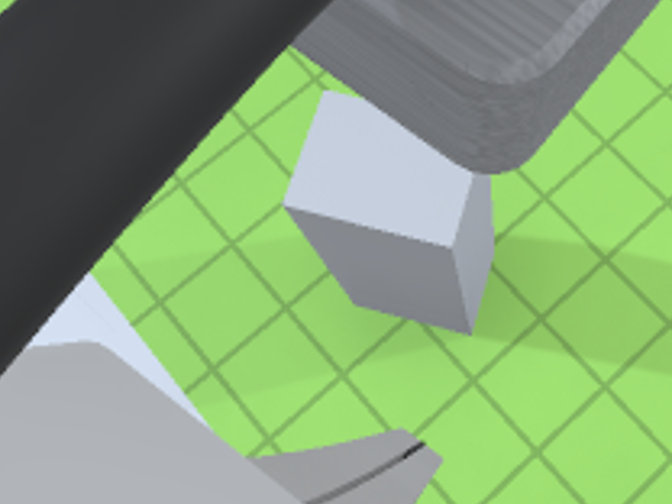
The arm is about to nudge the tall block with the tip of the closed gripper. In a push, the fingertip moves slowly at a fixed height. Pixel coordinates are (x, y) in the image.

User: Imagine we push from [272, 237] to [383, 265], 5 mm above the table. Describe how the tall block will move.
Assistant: It slides along with almost no turn.
